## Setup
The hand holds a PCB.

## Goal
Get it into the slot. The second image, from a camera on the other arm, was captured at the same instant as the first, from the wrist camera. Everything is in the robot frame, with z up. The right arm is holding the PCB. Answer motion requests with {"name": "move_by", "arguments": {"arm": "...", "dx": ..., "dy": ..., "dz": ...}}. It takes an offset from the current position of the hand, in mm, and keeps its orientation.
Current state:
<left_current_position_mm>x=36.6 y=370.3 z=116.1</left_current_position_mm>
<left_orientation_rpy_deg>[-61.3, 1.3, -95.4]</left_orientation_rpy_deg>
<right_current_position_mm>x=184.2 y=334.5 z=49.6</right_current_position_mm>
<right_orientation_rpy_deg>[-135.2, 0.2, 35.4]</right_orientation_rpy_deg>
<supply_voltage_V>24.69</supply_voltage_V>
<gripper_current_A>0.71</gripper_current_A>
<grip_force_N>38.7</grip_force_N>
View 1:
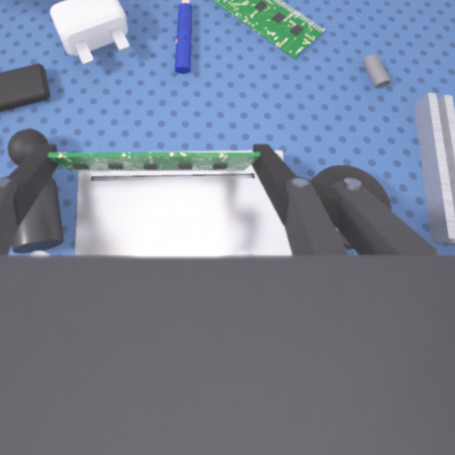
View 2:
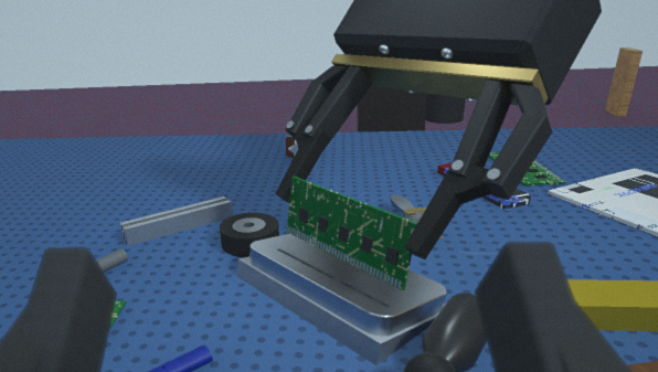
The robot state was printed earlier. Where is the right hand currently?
x=184.2 y=334.5 z=49.6
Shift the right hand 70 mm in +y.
{"name": "move_by", "arguments": {"arm": "right", "dx": 0.0, "dy": 70.0, "dz": 0.0}}
